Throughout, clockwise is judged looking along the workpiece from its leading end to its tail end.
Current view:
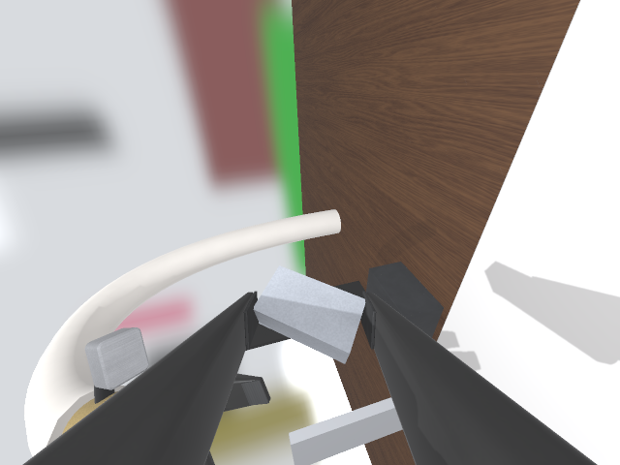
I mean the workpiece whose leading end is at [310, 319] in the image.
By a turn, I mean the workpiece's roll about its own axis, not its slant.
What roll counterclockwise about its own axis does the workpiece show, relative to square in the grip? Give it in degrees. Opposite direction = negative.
24

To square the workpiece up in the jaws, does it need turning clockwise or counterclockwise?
clockwise
